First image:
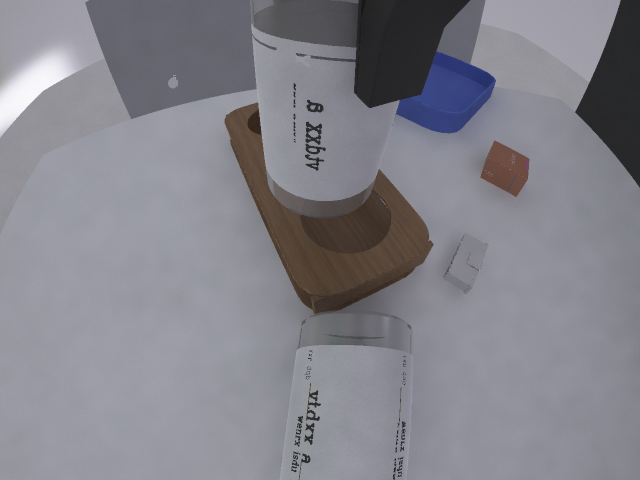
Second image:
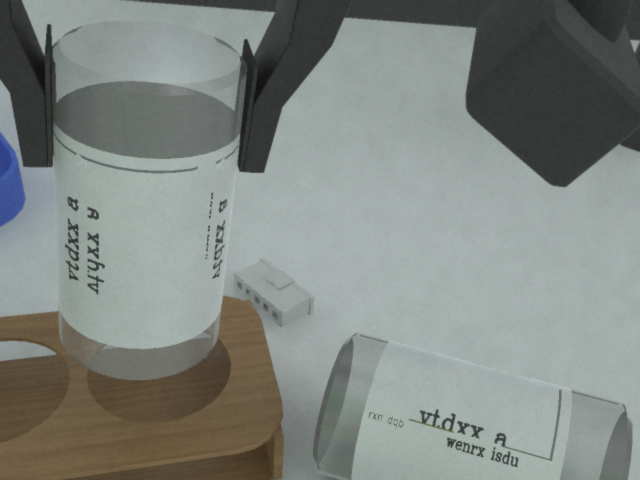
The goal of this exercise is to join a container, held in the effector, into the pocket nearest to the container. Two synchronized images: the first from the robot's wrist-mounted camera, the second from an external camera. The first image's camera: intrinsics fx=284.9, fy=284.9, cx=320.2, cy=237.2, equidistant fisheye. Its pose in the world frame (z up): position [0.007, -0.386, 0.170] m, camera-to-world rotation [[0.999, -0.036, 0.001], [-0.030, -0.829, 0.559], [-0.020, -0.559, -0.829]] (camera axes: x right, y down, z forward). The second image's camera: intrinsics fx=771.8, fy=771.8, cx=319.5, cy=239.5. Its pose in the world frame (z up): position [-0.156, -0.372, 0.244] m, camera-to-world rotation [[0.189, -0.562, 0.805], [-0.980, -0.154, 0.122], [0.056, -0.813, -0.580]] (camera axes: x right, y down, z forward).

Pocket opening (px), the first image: (346, 214)
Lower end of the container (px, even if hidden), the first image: (320, 176)
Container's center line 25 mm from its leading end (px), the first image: (324, 134)
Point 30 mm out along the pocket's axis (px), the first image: (349, 172)
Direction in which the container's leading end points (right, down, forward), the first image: [-0.06, 0.49, 0.87]
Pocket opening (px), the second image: (159, 368)
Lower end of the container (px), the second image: (140, 331)
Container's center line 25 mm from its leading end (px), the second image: (143, 264)
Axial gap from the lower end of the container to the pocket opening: 28.6 mm
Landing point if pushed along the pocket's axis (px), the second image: (147, 396)
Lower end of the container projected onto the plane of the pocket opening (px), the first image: (321, 216)
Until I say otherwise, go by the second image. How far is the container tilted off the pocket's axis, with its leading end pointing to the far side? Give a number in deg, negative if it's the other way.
-2
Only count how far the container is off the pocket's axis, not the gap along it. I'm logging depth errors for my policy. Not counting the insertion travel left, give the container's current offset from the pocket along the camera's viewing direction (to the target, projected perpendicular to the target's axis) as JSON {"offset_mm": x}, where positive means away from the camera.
{"offset_mm": -12.1}
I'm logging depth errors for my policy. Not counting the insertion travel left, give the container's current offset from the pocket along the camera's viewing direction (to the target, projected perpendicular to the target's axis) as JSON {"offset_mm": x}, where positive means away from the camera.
{"offset_mm": -12.1}
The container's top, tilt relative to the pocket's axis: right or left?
Right
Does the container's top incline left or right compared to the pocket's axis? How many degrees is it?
Right, 6 deg
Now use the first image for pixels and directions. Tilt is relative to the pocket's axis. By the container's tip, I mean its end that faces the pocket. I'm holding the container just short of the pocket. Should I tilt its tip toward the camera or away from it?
Toward the camera.
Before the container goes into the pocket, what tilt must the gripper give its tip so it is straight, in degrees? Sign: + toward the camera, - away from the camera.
+5°
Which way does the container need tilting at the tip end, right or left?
Right
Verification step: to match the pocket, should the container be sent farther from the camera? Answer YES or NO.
YES
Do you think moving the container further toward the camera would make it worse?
Yes
